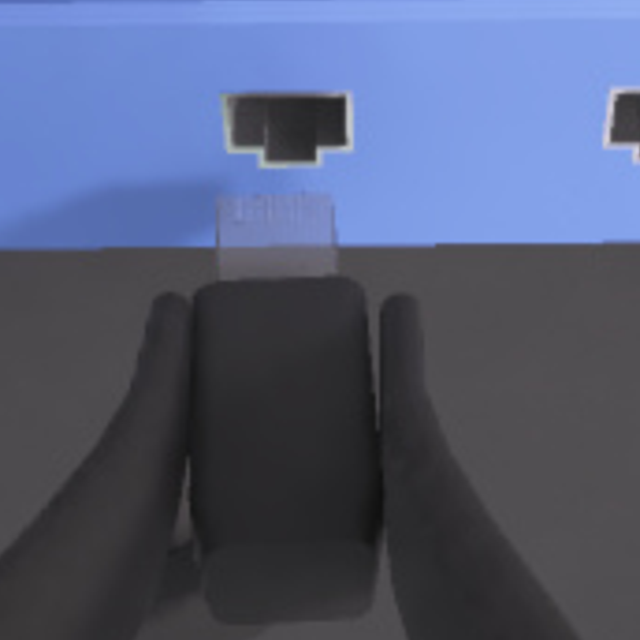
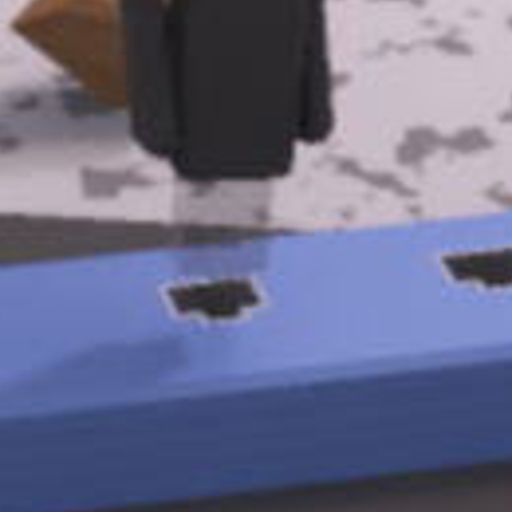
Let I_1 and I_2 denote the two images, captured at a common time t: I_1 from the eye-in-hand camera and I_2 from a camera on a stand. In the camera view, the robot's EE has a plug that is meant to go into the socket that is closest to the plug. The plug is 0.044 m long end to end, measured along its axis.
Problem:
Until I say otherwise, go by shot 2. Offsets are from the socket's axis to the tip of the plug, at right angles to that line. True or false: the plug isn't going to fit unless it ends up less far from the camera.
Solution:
False
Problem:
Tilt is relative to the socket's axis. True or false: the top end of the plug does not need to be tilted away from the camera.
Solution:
True
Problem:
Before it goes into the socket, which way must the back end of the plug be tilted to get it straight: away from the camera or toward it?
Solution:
The back end must be tilted 5° toward the camera.
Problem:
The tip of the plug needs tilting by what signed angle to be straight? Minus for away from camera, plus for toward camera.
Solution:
-5°
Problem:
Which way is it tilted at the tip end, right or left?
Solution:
left
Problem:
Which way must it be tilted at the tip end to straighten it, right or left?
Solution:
right
